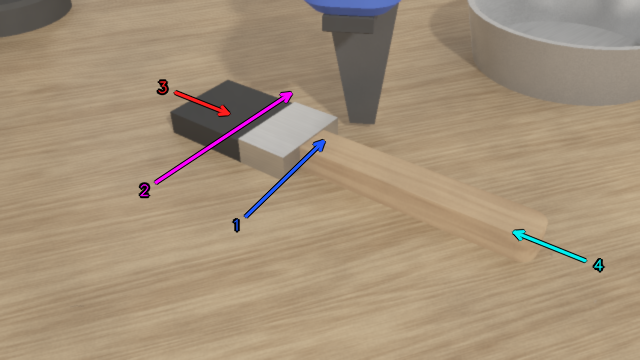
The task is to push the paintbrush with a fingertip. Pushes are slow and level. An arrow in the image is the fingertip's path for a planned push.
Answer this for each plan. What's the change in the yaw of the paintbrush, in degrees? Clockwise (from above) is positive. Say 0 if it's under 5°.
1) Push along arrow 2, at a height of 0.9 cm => 32
